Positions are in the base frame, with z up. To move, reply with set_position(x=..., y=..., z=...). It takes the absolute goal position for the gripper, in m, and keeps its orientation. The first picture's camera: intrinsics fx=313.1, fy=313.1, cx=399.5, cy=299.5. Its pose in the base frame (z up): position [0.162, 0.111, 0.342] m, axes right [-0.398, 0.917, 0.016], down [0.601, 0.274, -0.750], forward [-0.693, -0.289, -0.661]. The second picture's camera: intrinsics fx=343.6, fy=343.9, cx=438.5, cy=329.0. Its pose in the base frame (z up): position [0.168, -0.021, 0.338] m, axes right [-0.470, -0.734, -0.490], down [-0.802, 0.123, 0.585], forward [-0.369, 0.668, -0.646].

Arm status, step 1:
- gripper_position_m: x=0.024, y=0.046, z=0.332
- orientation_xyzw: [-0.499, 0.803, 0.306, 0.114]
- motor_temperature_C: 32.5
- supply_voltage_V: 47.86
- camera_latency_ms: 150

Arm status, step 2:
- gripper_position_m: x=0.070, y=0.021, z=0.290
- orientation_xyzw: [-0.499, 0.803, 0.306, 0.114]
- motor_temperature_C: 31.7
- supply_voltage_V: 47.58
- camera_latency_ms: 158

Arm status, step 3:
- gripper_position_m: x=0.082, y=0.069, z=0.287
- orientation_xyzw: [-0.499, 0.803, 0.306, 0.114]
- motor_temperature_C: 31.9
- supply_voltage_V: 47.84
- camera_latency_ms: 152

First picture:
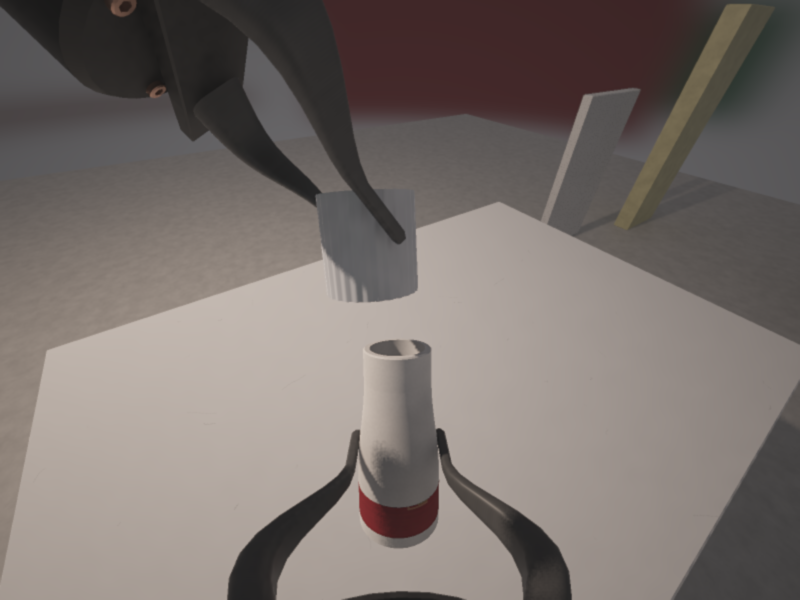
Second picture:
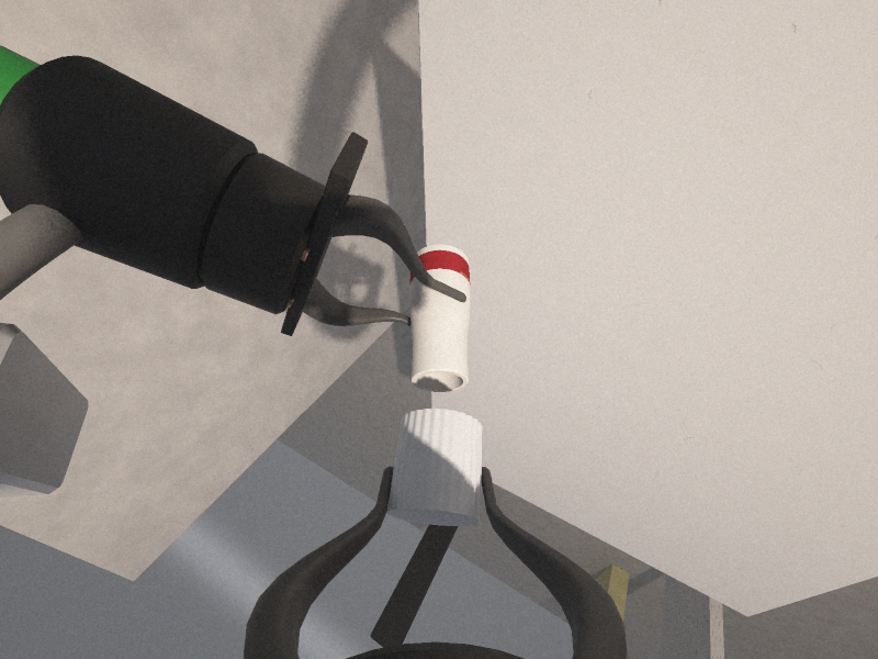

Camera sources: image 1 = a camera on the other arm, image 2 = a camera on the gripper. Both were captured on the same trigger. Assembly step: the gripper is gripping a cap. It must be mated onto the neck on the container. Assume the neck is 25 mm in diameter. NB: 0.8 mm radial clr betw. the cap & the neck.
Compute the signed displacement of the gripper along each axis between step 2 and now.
x=0.012, y=0.048, z=-0.003
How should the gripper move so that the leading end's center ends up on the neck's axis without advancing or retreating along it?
set_position(x=0.076, y=0.075, z=0.285)
